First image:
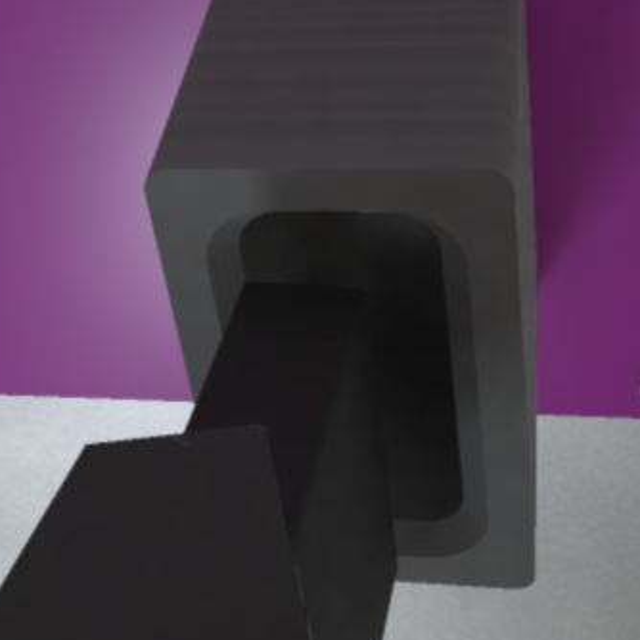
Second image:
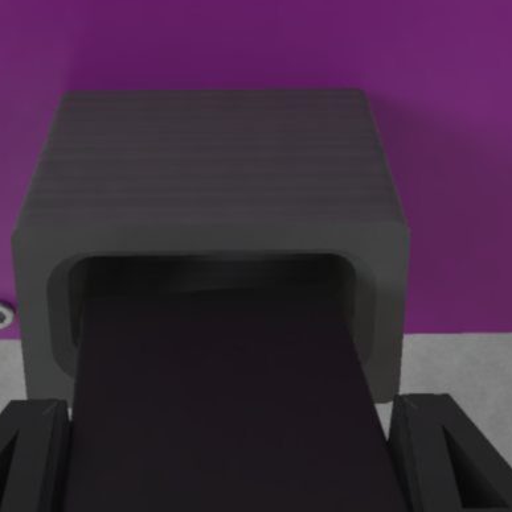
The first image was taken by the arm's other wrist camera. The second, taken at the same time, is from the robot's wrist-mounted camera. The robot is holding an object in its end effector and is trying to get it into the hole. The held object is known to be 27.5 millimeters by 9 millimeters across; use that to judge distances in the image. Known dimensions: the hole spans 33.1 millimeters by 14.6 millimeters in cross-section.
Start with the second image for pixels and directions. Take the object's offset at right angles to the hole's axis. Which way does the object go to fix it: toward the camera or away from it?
Away from the camera, 1.8 mm.
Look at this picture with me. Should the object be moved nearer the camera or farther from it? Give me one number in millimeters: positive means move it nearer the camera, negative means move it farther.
-1.8 mm
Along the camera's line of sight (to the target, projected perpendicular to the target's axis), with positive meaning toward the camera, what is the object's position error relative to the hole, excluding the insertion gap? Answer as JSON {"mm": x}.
{"mm": 1.8}
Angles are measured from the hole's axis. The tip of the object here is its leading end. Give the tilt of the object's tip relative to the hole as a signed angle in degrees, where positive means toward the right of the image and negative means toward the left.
-4°
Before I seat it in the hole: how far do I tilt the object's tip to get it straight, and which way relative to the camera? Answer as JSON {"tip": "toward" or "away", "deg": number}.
{"tip": "toward", "deg": 4}
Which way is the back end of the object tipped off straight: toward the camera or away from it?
The back end is tipped toward the camera.
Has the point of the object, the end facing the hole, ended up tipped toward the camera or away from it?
Away from it
